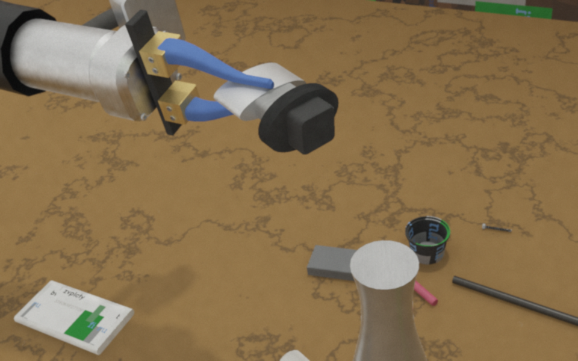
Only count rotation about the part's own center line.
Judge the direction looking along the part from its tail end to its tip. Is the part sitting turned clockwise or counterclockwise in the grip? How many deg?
6° counterclockwise
